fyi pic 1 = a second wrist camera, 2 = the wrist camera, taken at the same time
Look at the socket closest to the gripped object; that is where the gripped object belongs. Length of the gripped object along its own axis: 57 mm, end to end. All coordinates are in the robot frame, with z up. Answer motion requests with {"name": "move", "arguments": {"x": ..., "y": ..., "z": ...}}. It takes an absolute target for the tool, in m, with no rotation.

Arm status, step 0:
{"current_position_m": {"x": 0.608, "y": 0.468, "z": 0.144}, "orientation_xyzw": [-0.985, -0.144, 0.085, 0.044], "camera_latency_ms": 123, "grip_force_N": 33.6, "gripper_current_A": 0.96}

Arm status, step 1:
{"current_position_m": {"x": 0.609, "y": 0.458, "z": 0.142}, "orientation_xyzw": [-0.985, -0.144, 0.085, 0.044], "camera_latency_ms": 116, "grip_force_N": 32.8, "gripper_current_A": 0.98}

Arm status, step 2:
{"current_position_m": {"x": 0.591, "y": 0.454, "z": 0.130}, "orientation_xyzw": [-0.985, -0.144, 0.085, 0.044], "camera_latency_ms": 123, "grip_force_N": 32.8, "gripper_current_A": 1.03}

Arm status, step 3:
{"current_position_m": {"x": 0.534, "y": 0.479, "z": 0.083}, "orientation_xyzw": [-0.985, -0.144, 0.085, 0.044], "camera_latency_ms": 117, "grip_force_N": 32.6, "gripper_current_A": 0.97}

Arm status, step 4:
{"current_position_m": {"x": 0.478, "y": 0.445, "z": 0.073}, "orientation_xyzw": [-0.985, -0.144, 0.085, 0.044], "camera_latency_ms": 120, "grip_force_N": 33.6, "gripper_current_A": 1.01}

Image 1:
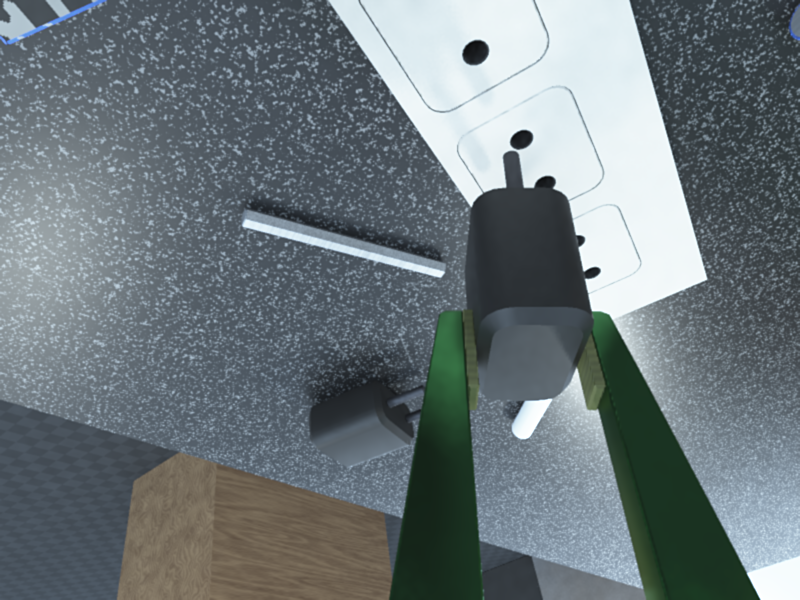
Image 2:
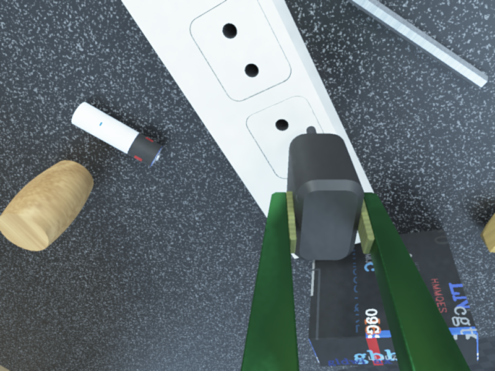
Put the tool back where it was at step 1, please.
{"name": "move", "arguments": {"x": 0.609, "y": 0.458, "z": 0.142}}

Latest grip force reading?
33.6 N
